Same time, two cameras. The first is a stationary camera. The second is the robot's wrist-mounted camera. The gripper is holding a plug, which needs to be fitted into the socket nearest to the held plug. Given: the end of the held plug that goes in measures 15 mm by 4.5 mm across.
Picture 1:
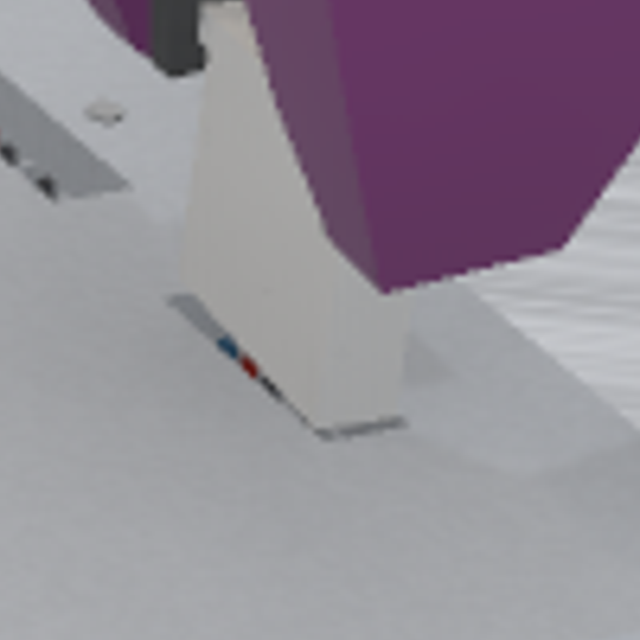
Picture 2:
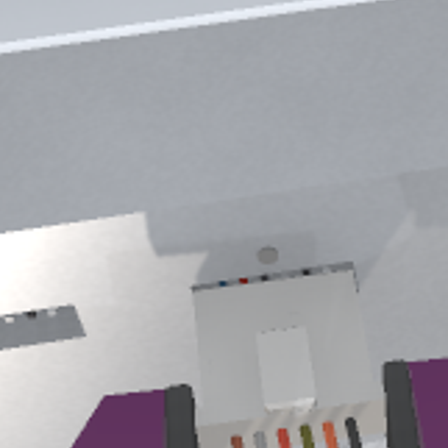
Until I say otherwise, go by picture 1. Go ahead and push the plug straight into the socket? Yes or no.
No. Roll the plug 4.6° anticlockwise, as seen from its back end. Then push it straight in.
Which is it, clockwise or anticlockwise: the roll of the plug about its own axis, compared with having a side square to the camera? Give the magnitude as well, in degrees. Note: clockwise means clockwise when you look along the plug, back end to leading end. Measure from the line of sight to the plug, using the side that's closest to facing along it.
31.5° anticlockwise
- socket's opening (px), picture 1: [284, 360]
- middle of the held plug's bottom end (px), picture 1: [283, 351]
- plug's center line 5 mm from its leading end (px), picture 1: [296, 265]
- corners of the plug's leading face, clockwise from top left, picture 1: [177, 281], [255, 270], [394, 423], [313, 435]
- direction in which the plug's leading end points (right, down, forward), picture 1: [-0.06, 0.91, 0.41]
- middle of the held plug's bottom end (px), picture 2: [274, 293]
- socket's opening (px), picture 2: [276, 290]
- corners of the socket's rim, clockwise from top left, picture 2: [190, 286], [353, 260], [358, 293], [200, 318]
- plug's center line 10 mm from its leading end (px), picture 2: [286, 376]
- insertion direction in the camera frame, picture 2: [-0.16, -0.70, 0.70]
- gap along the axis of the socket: 0 mm
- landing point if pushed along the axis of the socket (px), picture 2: [274, 290]
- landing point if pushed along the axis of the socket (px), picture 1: [283, 359]
